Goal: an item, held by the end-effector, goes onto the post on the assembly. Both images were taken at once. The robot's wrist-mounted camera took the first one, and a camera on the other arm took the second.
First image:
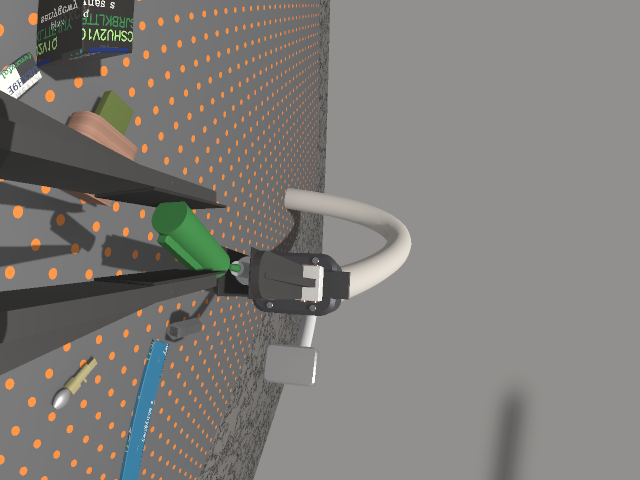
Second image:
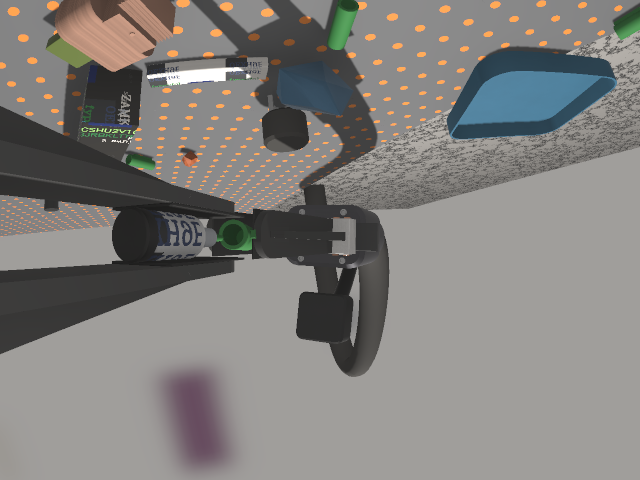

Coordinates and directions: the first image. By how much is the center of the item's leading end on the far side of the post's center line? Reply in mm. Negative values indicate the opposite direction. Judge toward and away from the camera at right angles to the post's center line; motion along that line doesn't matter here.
+1
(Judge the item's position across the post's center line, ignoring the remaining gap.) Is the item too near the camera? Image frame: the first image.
No
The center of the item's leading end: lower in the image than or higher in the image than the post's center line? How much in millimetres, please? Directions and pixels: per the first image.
0 mm
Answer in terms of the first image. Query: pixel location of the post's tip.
(229, 266)
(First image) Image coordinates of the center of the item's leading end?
(215, 264)
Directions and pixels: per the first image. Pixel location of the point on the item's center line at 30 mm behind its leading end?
(181, 228)
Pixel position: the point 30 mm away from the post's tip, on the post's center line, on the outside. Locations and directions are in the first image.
(194, 258)
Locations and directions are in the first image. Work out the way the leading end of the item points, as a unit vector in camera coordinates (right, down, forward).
[0.12, 0.43, 0.89]
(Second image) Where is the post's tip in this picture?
(220, 238)
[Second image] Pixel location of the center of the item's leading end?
(233, 234)
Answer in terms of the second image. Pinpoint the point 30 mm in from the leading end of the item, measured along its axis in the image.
(244, 237)
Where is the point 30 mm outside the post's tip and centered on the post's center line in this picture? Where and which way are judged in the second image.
(252, 239)
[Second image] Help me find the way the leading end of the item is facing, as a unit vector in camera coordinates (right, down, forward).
[0.04, -0.02, -1.00]
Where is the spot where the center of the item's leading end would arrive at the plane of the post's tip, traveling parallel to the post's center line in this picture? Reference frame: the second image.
(220, 234)
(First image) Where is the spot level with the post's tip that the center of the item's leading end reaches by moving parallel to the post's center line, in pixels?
(226, 266)
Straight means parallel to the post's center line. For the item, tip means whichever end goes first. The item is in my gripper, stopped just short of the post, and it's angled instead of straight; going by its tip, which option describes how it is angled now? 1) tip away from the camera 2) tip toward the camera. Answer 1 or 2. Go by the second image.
2
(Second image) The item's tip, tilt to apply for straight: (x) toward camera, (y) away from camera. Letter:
y
